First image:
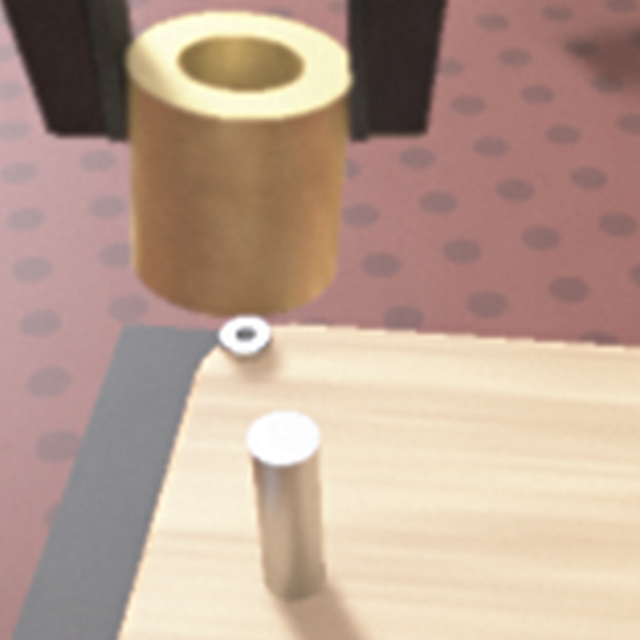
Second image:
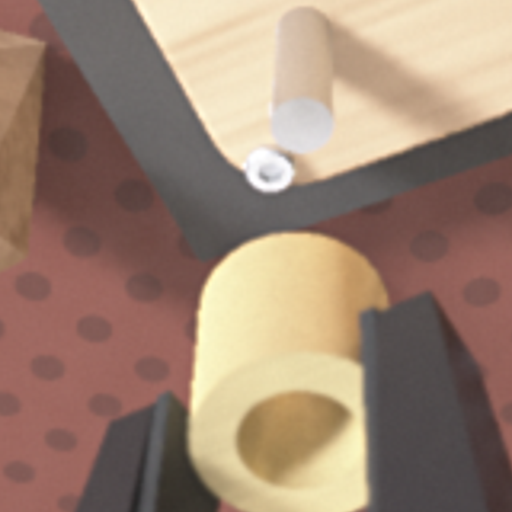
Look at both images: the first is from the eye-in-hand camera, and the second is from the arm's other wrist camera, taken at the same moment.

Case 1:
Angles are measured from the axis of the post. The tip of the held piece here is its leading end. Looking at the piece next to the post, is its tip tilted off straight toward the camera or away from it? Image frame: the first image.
Its tip is tilted off toward the camera.
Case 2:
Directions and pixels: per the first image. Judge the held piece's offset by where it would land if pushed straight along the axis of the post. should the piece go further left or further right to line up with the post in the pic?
further right
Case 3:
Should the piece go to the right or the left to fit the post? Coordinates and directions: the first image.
It should go to the right.
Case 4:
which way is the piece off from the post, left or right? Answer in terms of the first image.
left
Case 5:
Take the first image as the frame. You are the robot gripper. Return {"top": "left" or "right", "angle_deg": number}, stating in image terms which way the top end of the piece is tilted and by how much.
{"top": "right", "angle_deg": 6}
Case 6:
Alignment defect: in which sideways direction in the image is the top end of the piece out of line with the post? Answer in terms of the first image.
Right
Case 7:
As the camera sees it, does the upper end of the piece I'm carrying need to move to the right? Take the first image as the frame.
No
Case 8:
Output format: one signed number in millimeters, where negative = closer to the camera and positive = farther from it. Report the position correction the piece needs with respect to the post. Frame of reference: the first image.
3.4
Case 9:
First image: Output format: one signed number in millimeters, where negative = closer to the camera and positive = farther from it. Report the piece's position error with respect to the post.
-3.4
